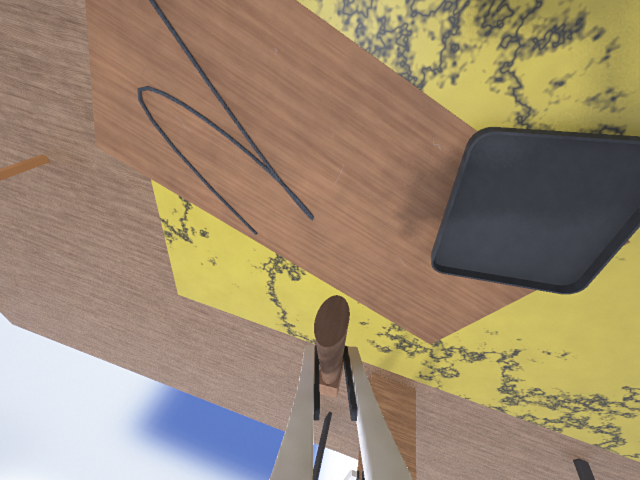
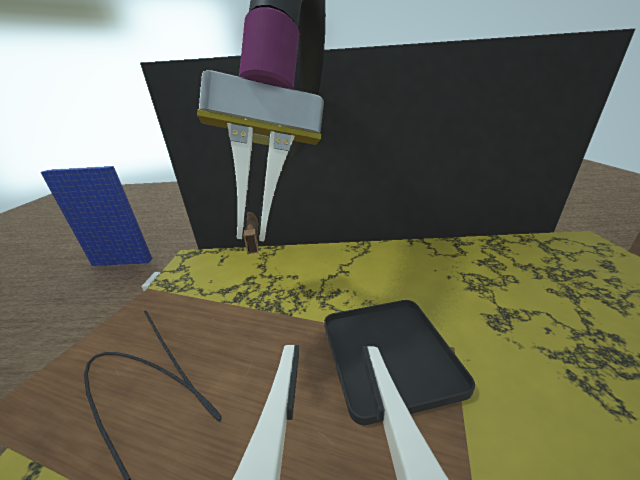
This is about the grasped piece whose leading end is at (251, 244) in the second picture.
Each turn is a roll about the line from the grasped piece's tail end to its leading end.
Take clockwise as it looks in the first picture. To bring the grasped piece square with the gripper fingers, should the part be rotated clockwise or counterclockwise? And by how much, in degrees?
15 degrees counterclockwise
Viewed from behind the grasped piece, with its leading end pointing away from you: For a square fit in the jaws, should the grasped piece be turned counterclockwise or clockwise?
counterclockwise
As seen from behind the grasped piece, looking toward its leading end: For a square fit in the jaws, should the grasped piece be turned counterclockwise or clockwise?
counterclockwise
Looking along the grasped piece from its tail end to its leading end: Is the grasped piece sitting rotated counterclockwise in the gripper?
no
